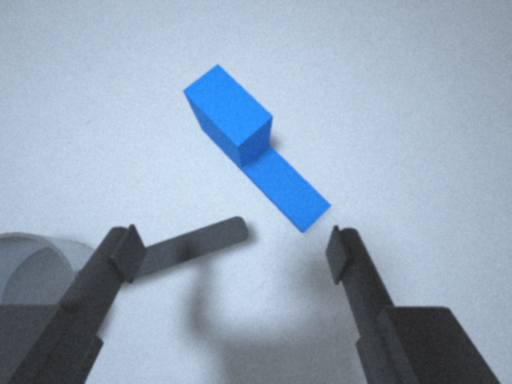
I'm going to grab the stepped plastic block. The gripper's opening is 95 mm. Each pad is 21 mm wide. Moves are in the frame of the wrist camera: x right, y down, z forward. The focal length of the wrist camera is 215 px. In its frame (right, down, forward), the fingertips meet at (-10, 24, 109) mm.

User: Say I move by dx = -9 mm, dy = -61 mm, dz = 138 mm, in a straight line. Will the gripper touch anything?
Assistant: Yes.

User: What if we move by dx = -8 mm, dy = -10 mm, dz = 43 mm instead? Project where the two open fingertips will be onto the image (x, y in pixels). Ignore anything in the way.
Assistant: (163, 211) and (297, 211)

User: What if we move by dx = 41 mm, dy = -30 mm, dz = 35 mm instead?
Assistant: (231, 182) and (372, 183)
